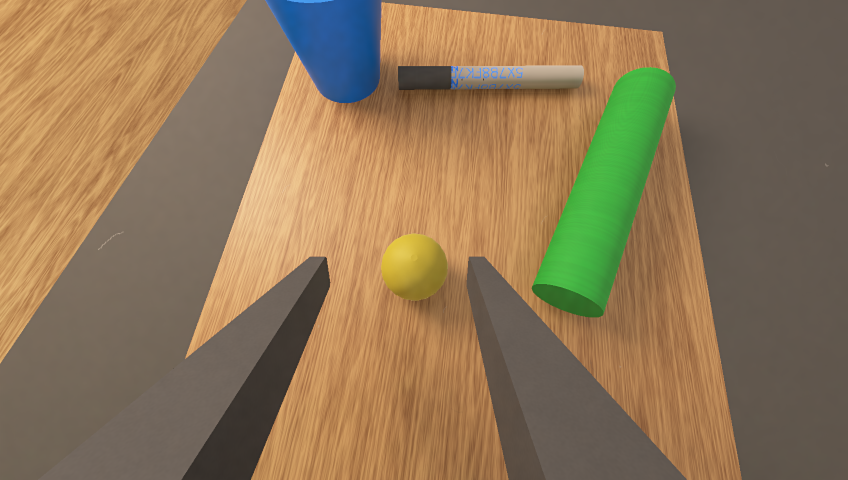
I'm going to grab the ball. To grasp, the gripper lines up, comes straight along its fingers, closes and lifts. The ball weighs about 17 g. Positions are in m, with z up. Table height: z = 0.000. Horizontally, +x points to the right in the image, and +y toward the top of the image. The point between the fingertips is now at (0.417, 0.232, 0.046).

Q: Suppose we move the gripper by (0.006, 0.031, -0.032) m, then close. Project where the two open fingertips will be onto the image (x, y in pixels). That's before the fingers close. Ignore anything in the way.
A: (358, 233) and (467, 233)

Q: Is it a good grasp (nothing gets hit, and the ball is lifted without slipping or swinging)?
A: Yes

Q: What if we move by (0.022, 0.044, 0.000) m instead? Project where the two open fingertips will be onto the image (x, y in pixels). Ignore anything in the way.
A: (379, 190) and (505, 190)

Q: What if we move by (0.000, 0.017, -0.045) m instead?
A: (350, 261) and (455, 261)
